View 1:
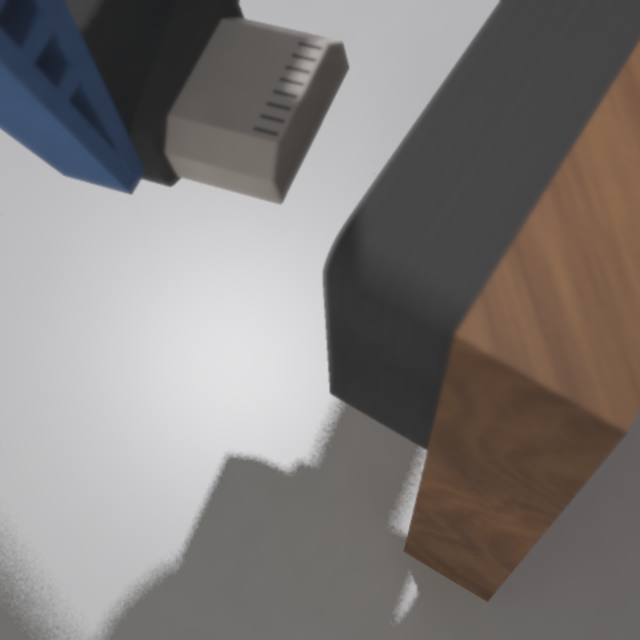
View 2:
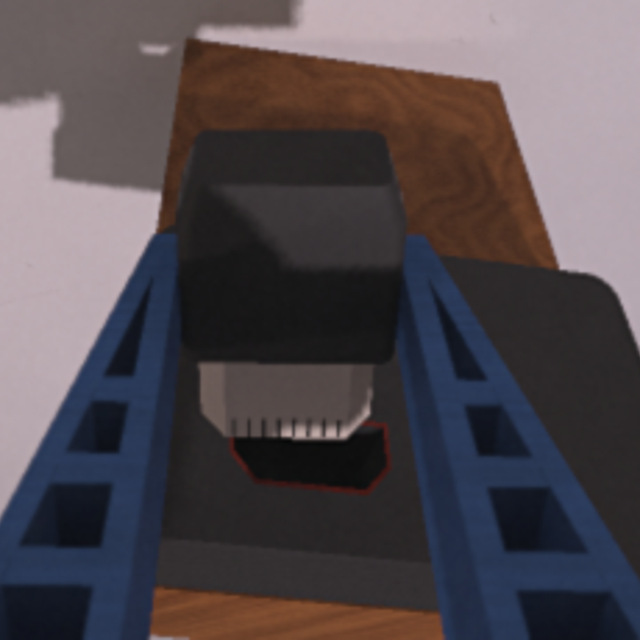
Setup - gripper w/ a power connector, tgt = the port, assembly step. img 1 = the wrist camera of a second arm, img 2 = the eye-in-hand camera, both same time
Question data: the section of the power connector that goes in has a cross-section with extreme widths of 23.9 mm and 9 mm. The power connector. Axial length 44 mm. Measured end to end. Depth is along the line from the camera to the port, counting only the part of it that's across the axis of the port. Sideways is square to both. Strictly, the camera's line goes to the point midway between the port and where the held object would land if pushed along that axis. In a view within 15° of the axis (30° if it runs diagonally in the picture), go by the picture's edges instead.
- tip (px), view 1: [310, 113]
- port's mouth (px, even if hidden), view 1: [438, 137]
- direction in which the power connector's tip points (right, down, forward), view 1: [0.92, 0.29, -0.26]
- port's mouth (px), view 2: [310, 451]
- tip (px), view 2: [285, 408]
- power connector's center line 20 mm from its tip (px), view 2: [287, 305]
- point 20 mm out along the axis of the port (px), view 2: [339, 386]
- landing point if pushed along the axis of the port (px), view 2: [266, 458]
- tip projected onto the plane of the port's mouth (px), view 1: [412, 169]
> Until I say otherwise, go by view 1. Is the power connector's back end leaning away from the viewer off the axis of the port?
yes
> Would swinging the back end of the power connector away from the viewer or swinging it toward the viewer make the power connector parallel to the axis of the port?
toward
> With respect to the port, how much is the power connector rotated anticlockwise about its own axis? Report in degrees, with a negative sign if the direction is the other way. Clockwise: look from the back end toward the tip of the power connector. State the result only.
0.0
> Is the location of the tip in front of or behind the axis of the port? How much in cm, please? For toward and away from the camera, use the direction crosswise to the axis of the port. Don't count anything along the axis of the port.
0.5 cm in front
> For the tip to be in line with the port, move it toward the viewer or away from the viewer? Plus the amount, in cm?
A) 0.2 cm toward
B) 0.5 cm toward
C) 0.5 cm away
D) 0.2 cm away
C
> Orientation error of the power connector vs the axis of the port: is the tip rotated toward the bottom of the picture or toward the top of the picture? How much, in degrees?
13.5° up
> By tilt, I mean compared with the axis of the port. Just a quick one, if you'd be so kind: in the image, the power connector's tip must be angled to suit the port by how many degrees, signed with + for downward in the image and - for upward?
+13.5°
